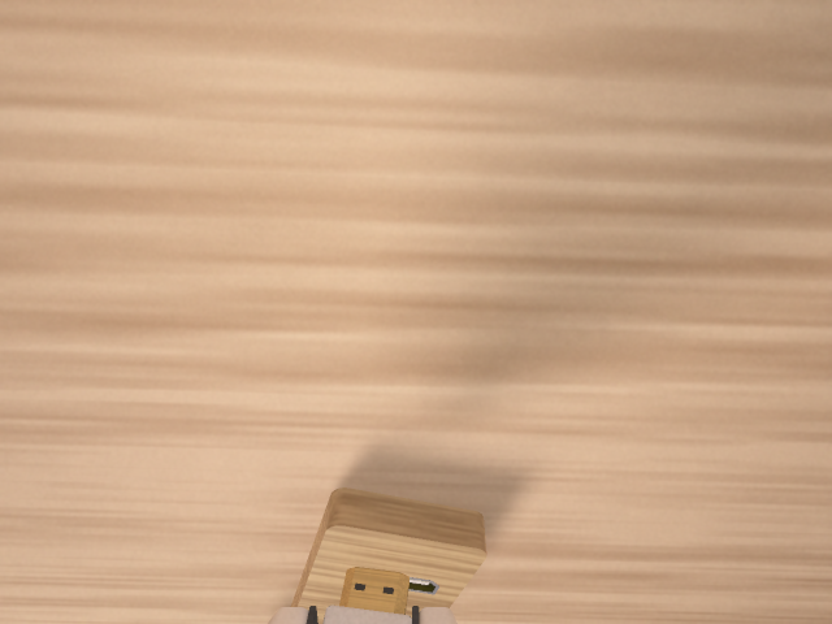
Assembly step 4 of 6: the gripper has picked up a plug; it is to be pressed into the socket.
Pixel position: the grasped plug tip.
[378, 573]
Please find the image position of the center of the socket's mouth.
[408, 583]
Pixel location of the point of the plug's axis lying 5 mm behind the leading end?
[374, 596]
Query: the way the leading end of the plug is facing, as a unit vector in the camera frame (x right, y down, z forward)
[0.12, -0.68, 0.72]
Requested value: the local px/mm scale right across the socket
3.9
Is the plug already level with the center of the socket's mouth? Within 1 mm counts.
no
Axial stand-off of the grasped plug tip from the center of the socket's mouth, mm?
9.3 mm
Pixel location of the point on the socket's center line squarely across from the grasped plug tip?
[407, 621]
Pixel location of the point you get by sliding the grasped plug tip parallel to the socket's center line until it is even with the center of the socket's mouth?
[380, 534]
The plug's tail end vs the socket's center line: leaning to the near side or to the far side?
far side
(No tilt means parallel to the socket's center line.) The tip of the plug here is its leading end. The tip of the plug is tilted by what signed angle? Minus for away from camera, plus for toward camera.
+4.4°
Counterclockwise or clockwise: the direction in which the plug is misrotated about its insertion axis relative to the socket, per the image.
counterclockwise
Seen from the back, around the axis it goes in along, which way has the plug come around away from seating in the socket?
Counterclockwise
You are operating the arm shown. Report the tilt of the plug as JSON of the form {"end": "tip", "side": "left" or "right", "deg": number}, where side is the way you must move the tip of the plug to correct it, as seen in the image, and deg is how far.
{"end": "tip", "side": "left", "deg": 6.5}
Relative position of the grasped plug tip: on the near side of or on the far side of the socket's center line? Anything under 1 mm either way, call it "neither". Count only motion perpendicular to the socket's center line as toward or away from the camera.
near side
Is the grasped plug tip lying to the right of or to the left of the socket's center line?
left
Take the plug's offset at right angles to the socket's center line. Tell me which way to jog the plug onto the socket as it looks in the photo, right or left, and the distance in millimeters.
Right, 7.2 millimeters
